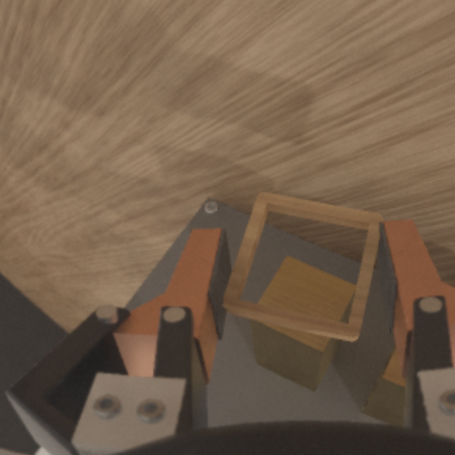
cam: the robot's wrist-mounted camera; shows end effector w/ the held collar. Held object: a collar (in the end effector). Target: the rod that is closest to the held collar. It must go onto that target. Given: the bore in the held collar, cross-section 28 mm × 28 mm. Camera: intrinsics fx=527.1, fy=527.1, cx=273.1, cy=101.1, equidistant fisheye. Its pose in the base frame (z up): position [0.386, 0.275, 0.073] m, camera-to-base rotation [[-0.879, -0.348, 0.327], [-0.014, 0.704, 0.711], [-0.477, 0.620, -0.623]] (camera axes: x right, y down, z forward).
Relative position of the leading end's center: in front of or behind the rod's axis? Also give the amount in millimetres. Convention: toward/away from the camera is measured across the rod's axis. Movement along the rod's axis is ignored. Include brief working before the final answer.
Leading end at (305, 266), rod at (304, 301)
Gap along the axis ≈ 32.8 mm
Pushed straight on, it lands at (302, 315)
Its miss has a component of 13.3 px toward the viewer
Scale that way ≈ 2.86 px/mm
Offset = 13.3 / 2.86 = 4.7 mm
Answer: 4.7 mm in front
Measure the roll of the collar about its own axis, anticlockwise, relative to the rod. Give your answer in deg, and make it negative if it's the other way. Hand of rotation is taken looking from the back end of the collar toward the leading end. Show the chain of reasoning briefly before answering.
Across its leading end, its midline runs from (242, 253) to (370, 279)
Matched to the rod, that would run from (248, 241) to (366, 292)
So it's rolled about 13° anticlockwise
Answer: 13
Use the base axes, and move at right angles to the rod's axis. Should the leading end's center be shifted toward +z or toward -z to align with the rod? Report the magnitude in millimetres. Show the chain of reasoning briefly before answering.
Move to the right ≈ 0.2 mm, along [-0.92, -0.04, -0.40]
Move away from the viewer ≈ 4.7 mm, along [0.40, 0.02, -0.92]
z: 0.2 × -0.4 + 4.7 × -0.92 = -4.4 mm
Answer: 4.4 mm -z
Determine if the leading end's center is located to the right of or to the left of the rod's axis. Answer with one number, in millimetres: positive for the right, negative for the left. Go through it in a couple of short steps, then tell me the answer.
Leading end at (305, 266), rod at (304, 301)
Gap along the axis ≈ 32.8 mm
Pushed straight on, it lands at (302, 315)
Its miss has a component of 0.6 px to the left
Scale that way ≈ 3.19 px/mm
Offset = 0.6 / 3.19 = 0.2 mm
Answer: -0.2
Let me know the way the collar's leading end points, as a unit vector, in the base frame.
[-0.05, 0.99, -0.12]
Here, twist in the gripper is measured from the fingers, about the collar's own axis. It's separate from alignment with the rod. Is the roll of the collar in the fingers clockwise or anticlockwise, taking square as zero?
clockwise
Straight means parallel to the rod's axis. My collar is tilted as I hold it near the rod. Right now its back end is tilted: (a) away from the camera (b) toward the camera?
b
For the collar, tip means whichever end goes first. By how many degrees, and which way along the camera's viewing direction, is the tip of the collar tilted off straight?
6° away from the camera
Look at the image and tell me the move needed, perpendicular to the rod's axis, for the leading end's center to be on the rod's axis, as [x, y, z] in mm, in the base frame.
[1.7, 0.1, -4.3]
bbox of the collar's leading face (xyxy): [223, 198, 382, 342]
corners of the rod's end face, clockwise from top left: (287, 255), (357, 285), (322, 352), (249, 317)
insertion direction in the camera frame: [0.02, 0.72, 0.70]
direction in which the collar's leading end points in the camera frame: [0.09, 0.64, 0.77]
